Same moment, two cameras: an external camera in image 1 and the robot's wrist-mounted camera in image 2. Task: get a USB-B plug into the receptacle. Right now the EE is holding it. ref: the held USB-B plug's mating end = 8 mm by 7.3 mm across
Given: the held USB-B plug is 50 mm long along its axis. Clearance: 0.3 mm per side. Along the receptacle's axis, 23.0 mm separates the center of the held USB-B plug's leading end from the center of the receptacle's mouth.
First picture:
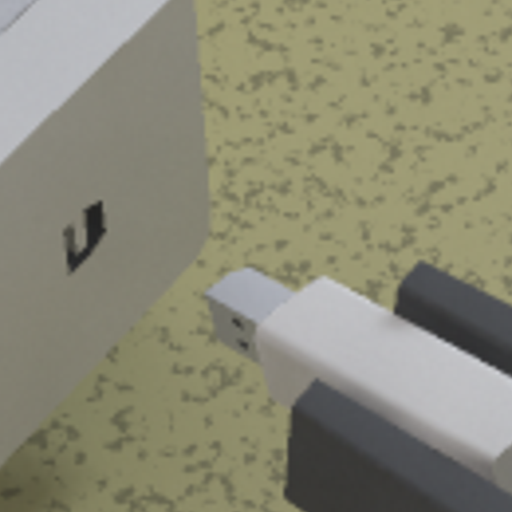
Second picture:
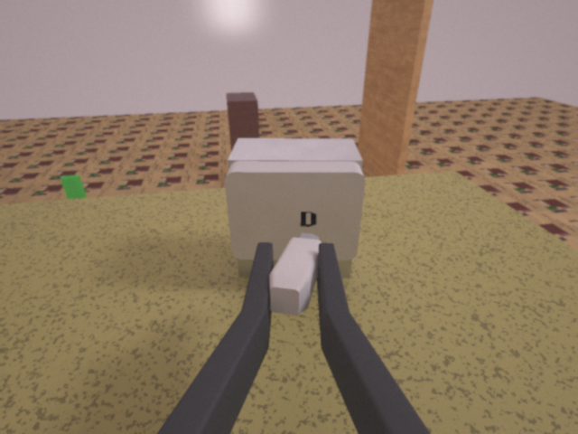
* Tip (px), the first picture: (231, 299)
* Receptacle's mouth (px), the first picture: (85, 235)
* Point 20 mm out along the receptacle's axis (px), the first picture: (212, 300)
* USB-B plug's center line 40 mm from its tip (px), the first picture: (462, 432)
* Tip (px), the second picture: (310, 242)
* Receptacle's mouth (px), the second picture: (308, 219)
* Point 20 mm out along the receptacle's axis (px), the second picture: (309, 242)
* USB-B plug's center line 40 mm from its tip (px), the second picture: (291, 286)
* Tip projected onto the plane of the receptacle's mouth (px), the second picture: (308, 215)
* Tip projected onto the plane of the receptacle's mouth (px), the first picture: (84, 224)
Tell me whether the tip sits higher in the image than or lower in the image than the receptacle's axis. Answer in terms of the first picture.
Higher
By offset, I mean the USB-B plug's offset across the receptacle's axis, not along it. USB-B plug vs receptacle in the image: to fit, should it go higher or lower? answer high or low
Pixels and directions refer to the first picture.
low
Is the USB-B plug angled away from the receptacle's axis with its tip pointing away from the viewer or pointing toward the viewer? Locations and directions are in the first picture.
Away
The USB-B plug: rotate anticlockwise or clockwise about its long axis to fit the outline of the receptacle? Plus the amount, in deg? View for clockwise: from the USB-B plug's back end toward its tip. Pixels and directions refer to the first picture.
0 degrees
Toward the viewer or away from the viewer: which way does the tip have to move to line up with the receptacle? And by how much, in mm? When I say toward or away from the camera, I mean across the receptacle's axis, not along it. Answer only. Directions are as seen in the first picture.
Away, 1.6 mm
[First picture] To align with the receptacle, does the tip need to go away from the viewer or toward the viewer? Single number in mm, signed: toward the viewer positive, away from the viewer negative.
-1.6
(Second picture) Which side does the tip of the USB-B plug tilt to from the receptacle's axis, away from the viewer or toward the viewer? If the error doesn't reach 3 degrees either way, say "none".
Away
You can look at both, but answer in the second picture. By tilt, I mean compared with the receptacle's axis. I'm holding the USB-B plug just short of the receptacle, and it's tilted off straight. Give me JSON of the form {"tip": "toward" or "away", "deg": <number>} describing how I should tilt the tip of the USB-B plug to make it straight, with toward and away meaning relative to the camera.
{"tip": "toward", "deg": 14}
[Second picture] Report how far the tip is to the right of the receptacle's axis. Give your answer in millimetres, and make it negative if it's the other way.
0.2
